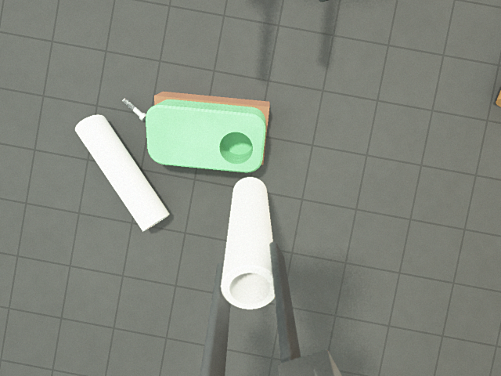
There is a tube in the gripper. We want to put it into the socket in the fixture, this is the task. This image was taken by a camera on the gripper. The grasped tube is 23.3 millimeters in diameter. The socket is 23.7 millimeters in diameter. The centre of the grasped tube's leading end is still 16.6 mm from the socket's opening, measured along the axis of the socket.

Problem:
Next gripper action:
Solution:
Swing the tube's rear end 3° left, pivoting on its tip. Shift the tube 15.6 mm left and 23.8 mm towards the camera. Then slide it straight in.
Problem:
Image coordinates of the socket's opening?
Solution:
(236, 148)
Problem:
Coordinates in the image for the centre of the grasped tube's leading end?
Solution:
(250, 192)
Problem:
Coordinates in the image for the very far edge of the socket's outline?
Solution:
(233, 163)
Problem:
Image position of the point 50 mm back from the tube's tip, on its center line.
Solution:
(249, 232)
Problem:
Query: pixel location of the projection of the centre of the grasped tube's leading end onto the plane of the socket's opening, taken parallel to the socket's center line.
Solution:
(251, 182)
